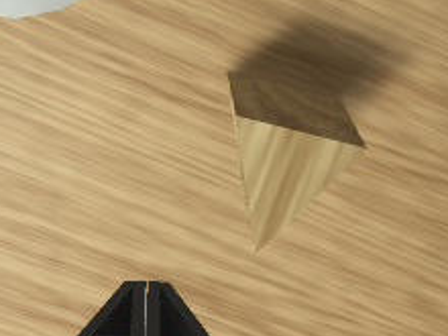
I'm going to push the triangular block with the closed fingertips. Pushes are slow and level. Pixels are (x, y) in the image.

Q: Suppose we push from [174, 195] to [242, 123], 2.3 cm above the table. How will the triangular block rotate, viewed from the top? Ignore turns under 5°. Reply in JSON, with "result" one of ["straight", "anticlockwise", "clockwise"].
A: {"result": "clockwise"}
